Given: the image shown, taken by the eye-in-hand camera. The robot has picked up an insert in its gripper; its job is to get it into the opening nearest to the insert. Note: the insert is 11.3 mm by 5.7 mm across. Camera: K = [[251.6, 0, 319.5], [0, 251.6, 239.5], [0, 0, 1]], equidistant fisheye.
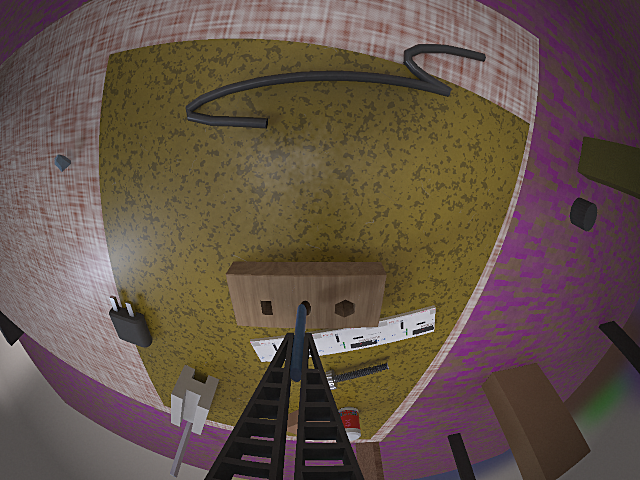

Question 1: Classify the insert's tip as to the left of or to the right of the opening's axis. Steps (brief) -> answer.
Tip at (301, 311), opening at (305, 309)
Gap along the axis ≈ 8.6 mm
Pushed straight in, it lands at (302, 303)
Its miss has a component of 3.3 px to the left
Scale that way ≈ 1.54 px/mm
Offset = 3.3 / 1.54 = 2.1 mm
Final answer: left
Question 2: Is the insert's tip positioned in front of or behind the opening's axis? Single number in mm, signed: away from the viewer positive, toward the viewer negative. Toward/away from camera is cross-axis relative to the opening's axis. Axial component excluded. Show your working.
Tip at (301, 311), opening at (305, 309)
Gap along the axis ≈ 8.6 mm
Pushed straight in, it lands at (302, 303)
Its miss has a component of 5.7 px toward the viewer
Scale that way ≈ 1.19 px/mm
Offset = 5.7 / 1.19 = 4.8 mm
Final answer: -4.8
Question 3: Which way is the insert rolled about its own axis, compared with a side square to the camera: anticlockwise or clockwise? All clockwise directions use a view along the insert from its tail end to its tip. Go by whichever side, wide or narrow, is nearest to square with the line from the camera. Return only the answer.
anticlockwise
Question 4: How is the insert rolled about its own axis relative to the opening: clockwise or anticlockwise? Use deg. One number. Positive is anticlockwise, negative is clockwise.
0
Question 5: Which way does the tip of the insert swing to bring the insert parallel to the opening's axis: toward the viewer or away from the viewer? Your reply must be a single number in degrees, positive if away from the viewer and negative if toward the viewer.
-1
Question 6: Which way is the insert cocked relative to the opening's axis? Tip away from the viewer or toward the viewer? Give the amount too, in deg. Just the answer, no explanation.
1 degree away
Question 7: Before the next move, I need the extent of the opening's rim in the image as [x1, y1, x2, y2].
[299, 301, 311, 316]
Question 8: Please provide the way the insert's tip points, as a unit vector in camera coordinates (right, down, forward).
[0.00, -0.38, 0.92]
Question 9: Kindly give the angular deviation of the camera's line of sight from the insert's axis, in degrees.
39
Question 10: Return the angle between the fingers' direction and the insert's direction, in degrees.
0
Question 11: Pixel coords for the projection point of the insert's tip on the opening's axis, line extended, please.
(304, 317)
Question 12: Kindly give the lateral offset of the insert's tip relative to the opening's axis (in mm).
5.3
